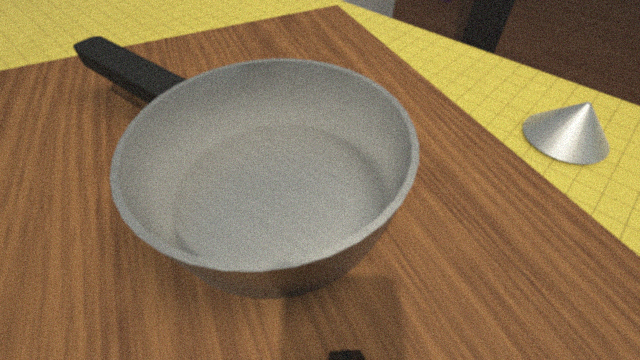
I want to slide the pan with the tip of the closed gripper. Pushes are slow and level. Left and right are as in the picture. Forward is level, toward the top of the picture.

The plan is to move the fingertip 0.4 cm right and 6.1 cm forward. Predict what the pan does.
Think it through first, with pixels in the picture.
The push goes from (344, 354) to (347, 227).
In the picture, it goes mostly up.
The center of mass is at (266, 169). Projected to the push's height, it's at (267, 173).
The push's line passes right of the center of mass.
Pushing up, right of the center of mass, turns it counterclockwise.
Answer: It slides, and turns counterclockwise by about 10° (seen from above).
